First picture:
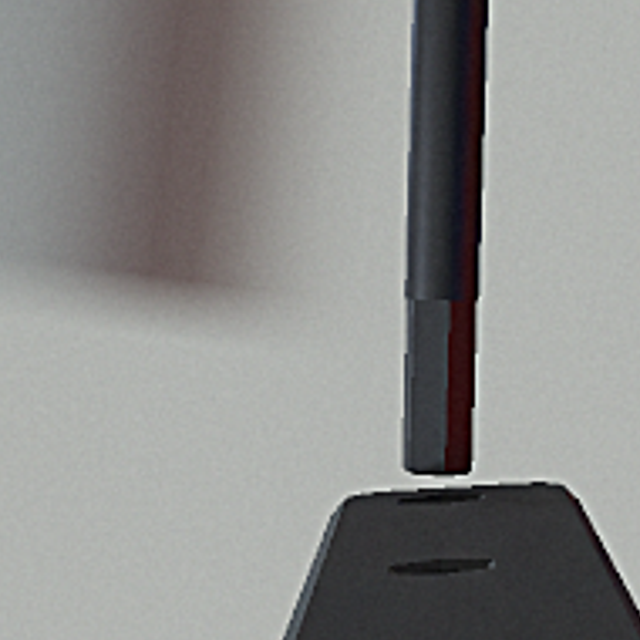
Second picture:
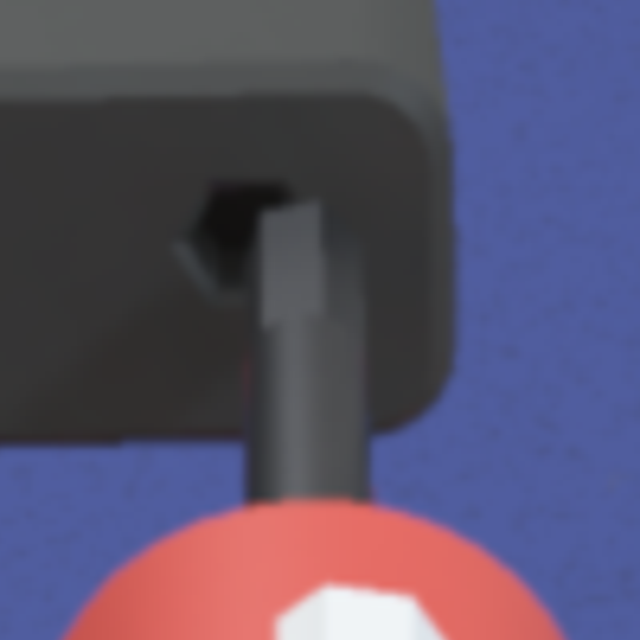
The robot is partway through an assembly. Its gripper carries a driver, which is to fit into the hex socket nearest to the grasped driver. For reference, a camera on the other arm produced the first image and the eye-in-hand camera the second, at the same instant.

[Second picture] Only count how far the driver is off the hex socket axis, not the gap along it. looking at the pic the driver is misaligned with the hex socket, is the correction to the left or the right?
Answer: to the left
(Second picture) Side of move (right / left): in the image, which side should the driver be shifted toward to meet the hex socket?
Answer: Left
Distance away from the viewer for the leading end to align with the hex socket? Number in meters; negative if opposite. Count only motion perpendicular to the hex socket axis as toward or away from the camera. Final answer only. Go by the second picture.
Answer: 0.0002
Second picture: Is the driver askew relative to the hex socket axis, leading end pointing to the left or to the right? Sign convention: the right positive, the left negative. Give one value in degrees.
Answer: 0
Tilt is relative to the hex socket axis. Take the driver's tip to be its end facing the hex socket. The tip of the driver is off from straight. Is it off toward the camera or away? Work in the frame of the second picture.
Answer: toward
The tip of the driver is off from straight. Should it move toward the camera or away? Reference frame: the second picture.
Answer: away
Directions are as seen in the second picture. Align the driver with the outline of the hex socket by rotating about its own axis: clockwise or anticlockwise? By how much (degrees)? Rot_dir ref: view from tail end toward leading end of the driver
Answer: Clockwise, 12°
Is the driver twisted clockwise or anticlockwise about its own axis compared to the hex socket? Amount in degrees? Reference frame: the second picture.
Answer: Anticlockwise, 12°
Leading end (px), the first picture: (436,473)
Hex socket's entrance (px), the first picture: (440,499)
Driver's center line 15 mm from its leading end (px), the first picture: (444,210)
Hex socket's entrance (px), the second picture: (247,243)
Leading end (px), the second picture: (303,250)
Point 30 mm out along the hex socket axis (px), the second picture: (249,558)
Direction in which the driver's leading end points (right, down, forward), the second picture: [-0.03, -0.57, 0.82]
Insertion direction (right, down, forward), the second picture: [-0.04, -0.49, 0.87]
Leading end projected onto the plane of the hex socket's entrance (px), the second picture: (302,238)
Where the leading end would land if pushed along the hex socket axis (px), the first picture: (438,495)
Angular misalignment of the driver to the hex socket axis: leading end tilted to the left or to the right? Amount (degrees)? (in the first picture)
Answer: Left, 5°
